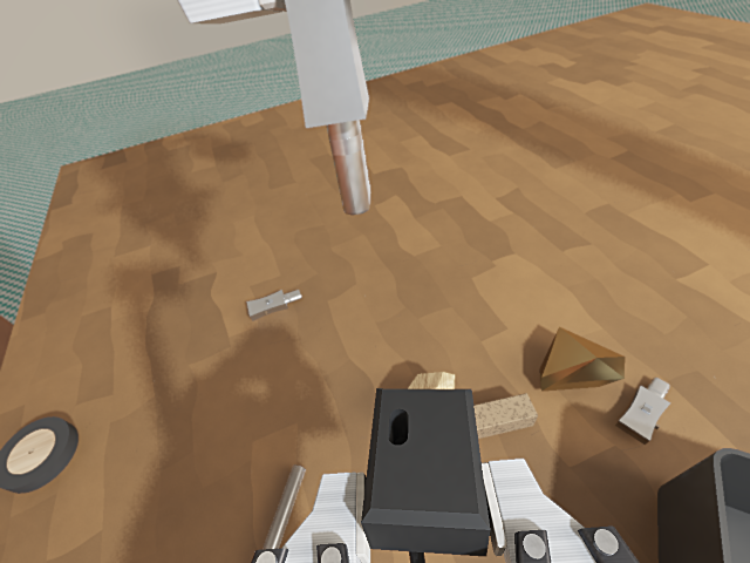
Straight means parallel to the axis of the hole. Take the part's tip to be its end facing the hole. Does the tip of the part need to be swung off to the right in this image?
No.

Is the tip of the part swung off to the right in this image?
Yes.

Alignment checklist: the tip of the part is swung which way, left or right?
right

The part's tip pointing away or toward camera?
toward

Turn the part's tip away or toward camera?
away

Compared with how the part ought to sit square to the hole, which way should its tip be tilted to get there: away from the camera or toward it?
Away from the camera

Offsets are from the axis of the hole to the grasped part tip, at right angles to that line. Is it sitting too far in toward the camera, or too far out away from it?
Too far in toward the camera

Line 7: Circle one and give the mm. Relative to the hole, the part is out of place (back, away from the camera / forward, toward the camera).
Forward, toward the camera, 3 mm

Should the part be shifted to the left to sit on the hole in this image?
No

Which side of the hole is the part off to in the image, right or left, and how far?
Left, 2 mm

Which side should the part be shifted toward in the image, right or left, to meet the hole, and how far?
Right, 2 mm

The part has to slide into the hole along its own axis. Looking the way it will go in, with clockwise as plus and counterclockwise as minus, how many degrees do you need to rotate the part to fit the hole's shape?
+5.4°

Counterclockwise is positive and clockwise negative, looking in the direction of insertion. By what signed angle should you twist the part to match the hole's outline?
-5.4°

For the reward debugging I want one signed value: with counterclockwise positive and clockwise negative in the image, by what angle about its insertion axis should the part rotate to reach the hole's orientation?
-5.4°
